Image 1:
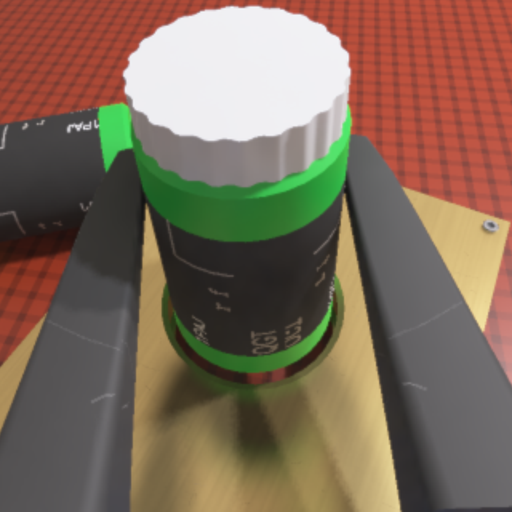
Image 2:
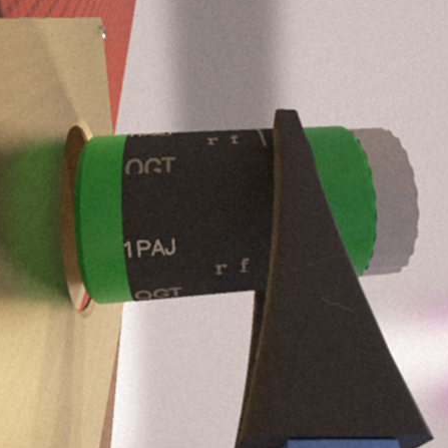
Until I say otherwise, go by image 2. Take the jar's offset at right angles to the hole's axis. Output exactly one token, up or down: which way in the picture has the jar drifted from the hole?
down
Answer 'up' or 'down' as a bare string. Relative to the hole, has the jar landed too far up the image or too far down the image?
down
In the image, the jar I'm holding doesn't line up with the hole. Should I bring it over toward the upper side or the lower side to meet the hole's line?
upper
